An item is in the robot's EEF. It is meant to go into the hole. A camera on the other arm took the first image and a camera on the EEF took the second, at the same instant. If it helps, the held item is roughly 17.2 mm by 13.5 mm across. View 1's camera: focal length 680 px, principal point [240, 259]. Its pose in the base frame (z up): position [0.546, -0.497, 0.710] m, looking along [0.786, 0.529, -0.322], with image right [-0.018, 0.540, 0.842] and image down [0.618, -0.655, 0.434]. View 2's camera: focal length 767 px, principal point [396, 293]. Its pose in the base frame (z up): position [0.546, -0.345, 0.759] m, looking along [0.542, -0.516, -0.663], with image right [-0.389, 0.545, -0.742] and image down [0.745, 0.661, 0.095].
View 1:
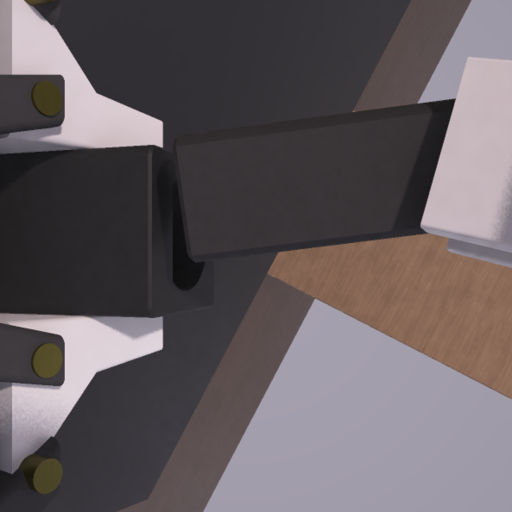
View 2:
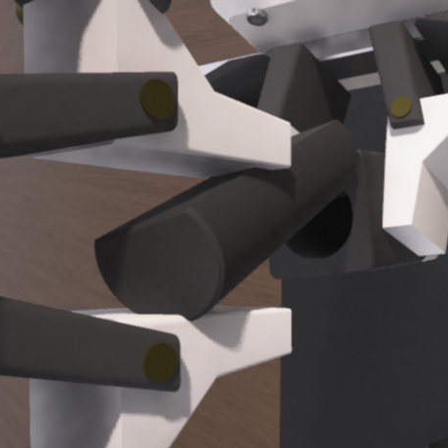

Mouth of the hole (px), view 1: [186, 233]
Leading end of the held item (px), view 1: [183, 199]
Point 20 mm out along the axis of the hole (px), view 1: [314, 232]
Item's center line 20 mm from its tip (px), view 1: [331, 180]
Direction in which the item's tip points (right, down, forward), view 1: [-0.99, 0.12, 0.04]
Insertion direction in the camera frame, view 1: [-0.95, 0.00, 0.33]
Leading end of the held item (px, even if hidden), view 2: [314, 155]
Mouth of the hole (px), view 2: [313, 216]
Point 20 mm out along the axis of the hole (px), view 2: [260, 217]
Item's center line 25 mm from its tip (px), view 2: [267, 187]
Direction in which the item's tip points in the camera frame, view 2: [0.22, -0.37, 0.90]
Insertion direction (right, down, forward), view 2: [0.38, -0.10, 0.92]
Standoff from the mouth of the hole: 4.6 mm
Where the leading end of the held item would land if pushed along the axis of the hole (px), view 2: [325, 156]
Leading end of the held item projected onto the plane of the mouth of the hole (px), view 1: [152, 200]
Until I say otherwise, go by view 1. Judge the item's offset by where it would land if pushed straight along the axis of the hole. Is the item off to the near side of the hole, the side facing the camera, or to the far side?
near
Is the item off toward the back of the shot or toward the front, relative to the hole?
Toward the front
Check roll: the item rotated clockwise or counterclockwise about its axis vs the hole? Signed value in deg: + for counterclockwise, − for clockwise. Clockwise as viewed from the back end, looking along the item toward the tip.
+10
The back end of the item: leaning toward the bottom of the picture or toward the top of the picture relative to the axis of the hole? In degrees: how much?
6° up
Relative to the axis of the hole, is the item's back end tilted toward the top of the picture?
Yes
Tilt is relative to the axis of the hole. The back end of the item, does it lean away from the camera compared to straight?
Yes
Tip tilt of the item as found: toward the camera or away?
As found, the tip is tilted 17° toward the camera.
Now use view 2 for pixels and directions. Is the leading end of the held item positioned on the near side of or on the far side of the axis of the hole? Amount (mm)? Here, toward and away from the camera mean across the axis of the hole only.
2.2 mm to the near side
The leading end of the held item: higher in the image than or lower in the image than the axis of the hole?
Higher
